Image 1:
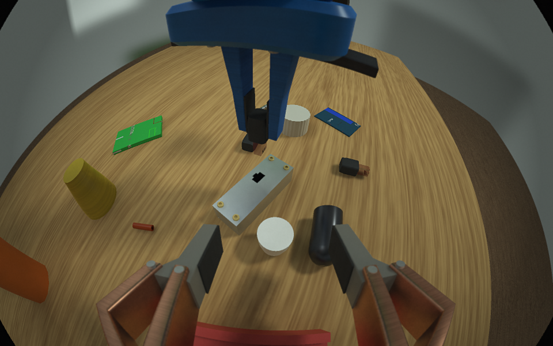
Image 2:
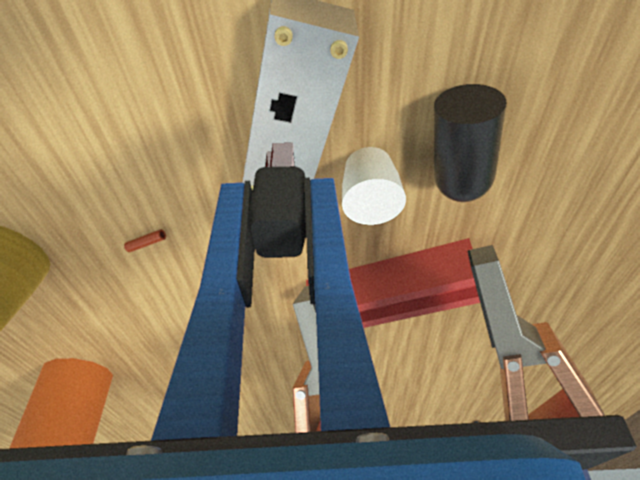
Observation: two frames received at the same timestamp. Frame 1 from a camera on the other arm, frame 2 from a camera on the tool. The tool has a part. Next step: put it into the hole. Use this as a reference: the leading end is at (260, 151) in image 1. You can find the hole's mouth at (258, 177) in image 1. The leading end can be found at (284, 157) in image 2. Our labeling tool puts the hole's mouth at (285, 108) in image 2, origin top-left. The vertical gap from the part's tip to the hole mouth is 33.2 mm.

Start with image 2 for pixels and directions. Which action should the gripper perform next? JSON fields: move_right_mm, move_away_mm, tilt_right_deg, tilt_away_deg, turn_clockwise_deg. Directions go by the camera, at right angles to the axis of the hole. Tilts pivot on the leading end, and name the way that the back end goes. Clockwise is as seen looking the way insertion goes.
{"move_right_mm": -0.5, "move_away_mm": 3.0, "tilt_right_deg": 1, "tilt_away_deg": 1, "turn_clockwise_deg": 16}
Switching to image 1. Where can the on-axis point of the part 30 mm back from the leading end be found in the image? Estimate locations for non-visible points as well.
(259, 121)
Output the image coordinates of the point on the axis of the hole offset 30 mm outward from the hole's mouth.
(258, 155)
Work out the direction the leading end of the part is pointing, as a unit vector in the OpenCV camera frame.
[-0.04, 0.65, 0.76]
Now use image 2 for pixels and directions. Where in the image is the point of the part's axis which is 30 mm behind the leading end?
(278, 223)
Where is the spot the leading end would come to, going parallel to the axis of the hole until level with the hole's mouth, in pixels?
(286, 101)
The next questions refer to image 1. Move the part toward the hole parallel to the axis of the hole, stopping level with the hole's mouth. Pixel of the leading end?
(260, 175)
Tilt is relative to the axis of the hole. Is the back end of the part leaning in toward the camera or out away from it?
away
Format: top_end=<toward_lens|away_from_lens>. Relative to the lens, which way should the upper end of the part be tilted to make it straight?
top_end=toward_lens
